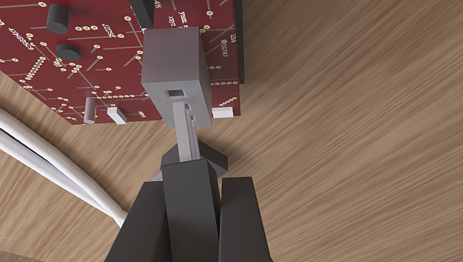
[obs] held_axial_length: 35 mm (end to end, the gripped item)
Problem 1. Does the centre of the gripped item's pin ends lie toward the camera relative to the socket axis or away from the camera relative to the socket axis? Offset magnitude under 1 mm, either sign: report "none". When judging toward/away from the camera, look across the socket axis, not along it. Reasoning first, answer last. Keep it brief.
Tip at (184, 113), socket at (181, 107)
Gap along the axis ≈ 4.7 mm
Pushed straight in, it lands at (184, 95)
Its miss has a component of 12.4 px toward the camera
Scale that way ≈ 1.67 px/mm
Offset = 12.4 / 1.67 = 7.4 mm
So: toward

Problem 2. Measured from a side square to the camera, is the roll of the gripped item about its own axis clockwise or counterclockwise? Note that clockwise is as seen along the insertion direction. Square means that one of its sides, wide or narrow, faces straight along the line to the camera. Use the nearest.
counterclockwise

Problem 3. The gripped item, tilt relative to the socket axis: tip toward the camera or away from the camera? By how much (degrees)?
6 degrees toward

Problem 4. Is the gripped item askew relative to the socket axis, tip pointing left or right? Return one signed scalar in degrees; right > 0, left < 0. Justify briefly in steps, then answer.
Tip at (184, 113)
30 mm back along its center line: (203, 242)
If it were straight, that would be at (183, 245)
The difference has a component of 20.1 px right
At about 4.68 px/mm, that's 20.1 / 4.68 = 4.3 mm
Its back end leans asin(4.3 / 30) = 8° that way, so its tip points left
So: -8

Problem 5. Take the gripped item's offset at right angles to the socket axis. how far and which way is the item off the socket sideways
0.8 mm right

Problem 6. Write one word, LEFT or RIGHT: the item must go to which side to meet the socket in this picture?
LEFT

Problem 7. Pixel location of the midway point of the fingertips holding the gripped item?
(201, 209)

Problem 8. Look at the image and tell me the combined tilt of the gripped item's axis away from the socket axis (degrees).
10
